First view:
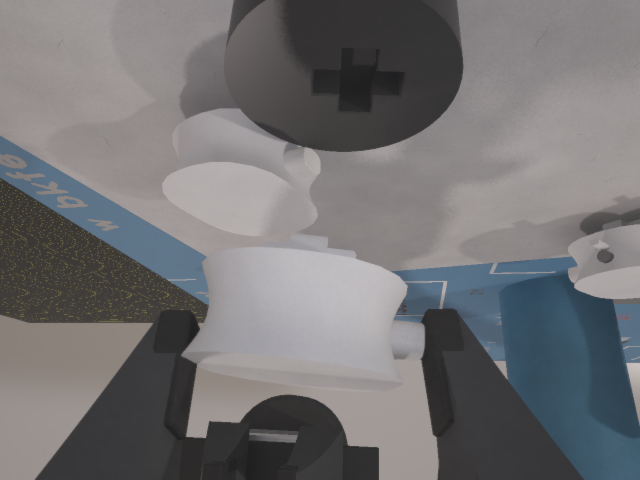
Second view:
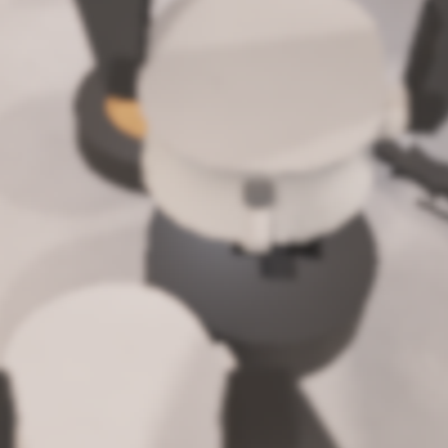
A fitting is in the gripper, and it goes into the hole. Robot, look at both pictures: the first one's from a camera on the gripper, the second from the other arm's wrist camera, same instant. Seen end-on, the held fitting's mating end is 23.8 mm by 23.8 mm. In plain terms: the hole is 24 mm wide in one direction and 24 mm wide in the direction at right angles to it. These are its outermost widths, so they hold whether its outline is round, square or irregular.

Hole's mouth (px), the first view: [357, 84]
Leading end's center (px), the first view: [309, 251]
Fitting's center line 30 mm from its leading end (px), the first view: [294, 369]
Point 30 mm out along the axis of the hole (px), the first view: [355, 181]
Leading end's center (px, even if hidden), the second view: [255, 171]
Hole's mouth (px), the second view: [276, 242]
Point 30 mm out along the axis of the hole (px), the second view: [292, 166]
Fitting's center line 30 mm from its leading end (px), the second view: [261, 70]
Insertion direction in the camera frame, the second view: [-0.02, 0.64, 0.77]
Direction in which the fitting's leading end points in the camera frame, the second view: [0.05, 0.64, 0.76]
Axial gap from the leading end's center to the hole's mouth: 43.1 mm
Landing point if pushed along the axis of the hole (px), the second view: [236, 283]
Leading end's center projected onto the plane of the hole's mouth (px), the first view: [317, 117]
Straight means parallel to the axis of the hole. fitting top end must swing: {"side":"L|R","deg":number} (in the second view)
{"side":"R","deg":4}
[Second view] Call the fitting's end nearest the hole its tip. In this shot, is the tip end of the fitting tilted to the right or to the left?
It's tilted to the right.
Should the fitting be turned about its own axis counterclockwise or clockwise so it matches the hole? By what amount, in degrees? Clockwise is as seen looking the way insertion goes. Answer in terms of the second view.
Counterclockwise, 2°
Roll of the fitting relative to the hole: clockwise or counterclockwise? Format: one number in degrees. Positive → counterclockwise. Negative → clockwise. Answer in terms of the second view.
-2
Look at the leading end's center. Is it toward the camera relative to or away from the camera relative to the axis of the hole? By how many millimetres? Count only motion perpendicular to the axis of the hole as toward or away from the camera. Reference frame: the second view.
Toward, 16.0 mm
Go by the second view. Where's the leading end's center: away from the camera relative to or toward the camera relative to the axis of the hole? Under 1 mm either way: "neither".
Toward
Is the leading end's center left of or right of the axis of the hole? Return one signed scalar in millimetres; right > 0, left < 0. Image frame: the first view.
-10.8
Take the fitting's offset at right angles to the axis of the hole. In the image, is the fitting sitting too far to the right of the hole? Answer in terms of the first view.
No
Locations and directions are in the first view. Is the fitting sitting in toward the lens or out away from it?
out
